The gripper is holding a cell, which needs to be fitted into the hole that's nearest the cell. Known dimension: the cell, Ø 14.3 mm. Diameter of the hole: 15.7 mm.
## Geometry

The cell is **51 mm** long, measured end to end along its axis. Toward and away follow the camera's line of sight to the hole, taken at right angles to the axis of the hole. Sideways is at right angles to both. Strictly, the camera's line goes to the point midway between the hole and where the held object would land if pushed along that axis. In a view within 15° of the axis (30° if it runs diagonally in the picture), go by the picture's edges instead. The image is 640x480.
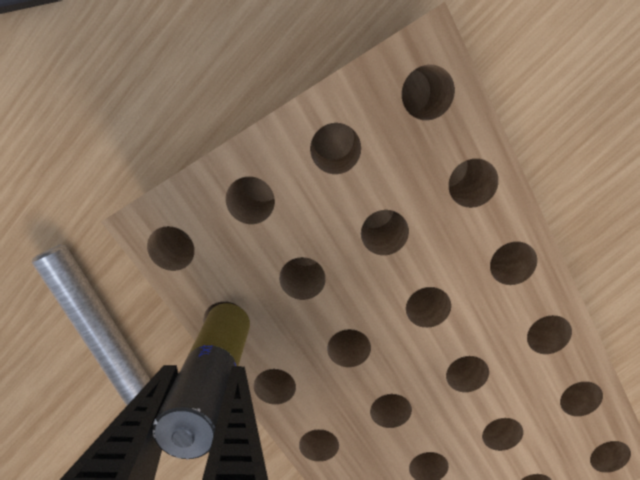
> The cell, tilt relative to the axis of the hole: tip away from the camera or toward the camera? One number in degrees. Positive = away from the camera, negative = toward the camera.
0.0
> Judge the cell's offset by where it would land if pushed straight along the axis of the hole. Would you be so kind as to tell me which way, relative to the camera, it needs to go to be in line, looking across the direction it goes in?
Away from the camera
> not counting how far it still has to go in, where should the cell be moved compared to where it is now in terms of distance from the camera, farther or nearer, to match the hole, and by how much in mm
farther, 5 mm
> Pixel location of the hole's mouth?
[225, 321]
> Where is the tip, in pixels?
[228, 322]
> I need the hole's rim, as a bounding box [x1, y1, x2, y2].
[203, 301, 248, 341]
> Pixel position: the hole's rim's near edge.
[233, 303]
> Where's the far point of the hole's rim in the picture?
[218, 339]
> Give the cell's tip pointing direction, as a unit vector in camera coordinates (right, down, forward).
[0.00, -0.31, 0.95]
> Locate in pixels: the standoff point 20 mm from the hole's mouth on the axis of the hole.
[212, 354]
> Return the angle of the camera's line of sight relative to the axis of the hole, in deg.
31.4
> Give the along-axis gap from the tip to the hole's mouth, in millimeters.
7
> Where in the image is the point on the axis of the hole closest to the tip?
[221, 332]
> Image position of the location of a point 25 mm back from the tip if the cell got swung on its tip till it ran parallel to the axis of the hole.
[210, 367]
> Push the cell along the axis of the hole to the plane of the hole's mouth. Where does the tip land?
[232, 311]
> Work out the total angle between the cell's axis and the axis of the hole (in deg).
0.0
